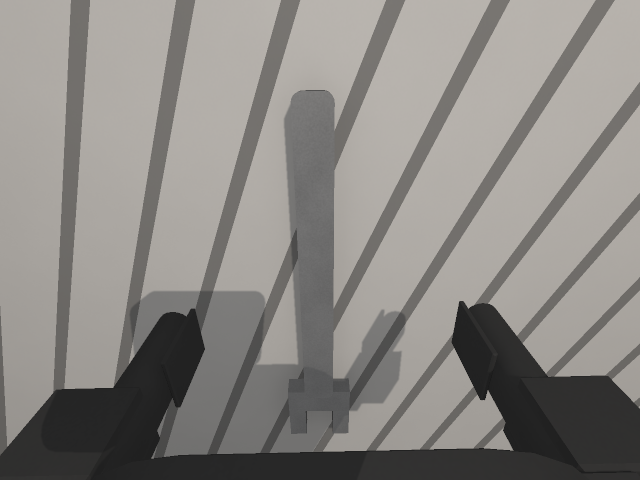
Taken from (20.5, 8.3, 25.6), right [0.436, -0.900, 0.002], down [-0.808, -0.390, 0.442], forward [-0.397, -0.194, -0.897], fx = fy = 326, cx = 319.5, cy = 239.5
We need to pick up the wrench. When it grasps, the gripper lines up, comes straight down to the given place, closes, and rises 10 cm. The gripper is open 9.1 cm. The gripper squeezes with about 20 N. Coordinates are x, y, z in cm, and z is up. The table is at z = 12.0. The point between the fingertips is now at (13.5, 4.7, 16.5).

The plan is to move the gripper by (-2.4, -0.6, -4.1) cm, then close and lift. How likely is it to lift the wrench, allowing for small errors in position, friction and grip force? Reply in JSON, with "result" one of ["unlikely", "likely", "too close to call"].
{"result": "likely"}

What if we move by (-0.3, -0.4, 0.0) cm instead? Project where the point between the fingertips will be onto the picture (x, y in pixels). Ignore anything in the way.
(333, 334)

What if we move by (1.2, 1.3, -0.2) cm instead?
(306, 283)

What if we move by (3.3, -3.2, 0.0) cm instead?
(454, 289)

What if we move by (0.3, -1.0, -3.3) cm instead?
(348, 279)

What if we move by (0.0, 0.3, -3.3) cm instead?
(320, 273)

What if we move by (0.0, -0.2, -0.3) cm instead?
(332, 322)

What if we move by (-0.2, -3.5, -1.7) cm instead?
(397, 330)
